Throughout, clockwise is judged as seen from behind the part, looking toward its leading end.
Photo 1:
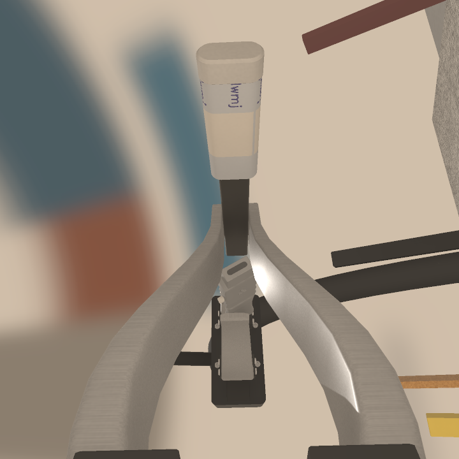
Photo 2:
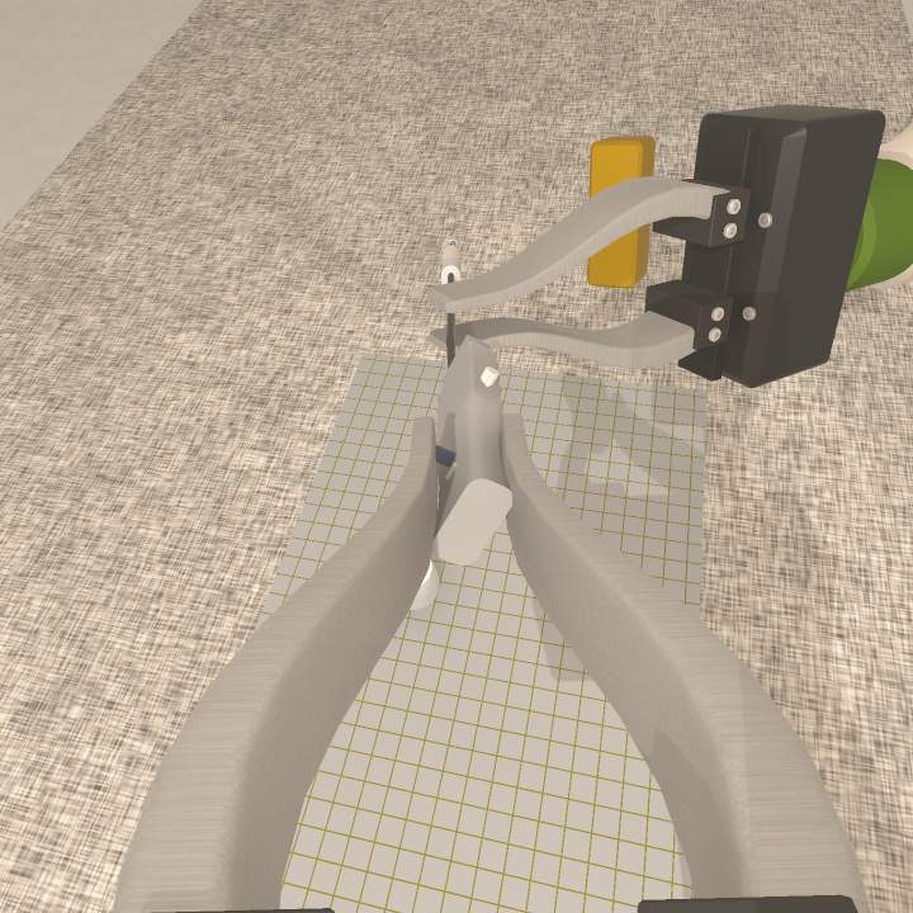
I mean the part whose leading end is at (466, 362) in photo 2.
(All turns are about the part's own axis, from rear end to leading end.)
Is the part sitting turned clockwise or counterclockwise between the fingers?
Clockwise
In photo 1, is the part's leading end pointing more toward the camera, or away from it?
Toward
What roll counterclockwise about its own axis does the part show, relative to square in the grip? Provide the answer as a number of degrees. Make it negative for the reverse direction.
-29
